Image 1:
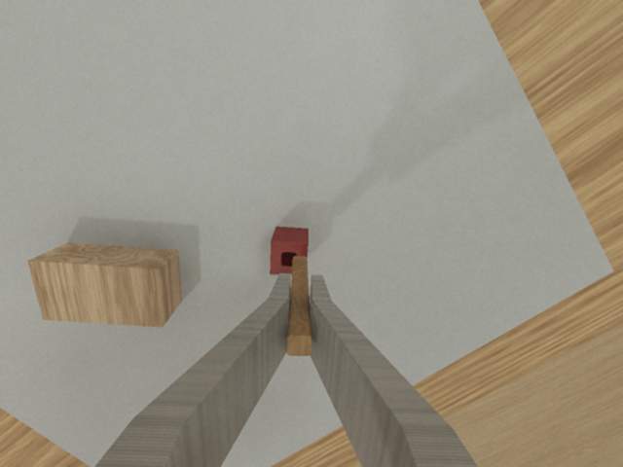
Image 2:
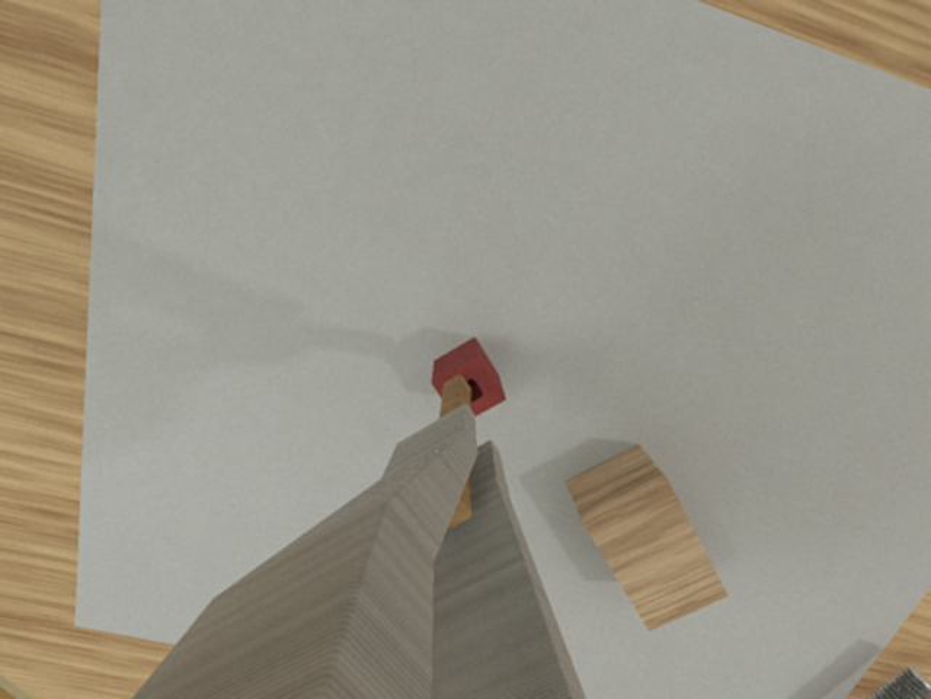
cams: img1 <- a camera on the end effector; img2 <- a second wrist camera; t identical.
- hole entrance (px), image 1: (288, 259)
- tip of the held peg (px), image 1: (299, 262)
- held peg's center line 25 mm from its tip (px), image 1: (299, 284)
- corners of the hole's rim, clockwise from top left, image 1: (281, 251), (297, 252), (296, 266), (280, 265)
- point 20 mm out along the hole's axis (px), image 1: (286, 276)
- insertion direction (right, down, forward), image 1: [0.00, -0.33, 0.94]
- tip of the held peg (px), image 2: (457, 387)
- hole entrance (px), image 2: (469, 392)
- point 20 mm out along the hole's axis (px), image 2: (471, 416)
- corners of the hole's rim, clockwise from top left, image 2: (452, 388), (473, 377), (485, 395), (465, 406)
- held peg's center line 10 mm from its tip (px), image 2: (456, 399)
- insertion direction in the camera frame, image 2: [-0.02, -0.30, 0.95]
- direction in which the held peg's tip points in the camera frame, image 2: [0.02, -0.31, 0.95]
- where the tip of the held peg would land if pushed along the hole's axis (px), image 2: (457, 380)
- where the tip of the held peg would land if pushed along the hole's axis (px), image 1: (300, 257)
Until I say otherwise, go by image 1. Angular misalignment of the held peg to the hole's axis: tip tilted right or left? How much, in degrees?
1° left
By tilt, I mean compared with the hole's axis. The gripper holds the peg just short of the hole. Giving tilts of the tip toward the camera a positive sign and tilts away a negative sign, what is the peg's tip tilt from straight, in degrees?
-2°
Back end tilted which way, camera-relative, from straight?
Toward the camera.
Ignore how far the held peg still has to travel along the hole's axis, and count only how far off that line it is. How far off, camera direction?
1.6 mm too close to the camera.
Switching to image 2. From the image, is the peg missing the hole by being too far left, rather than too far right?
Yes
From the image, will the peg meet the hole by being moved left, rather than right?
No
